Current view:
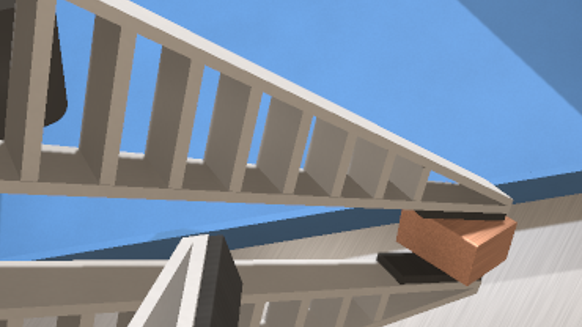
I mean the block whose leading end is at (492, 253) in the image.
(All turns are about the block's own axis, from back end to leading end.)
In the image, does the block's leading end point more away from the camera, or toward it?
toward

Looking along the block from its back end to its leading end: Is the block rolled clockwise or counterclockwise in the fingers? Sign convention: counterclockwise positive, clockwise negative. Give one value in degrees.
-13.0
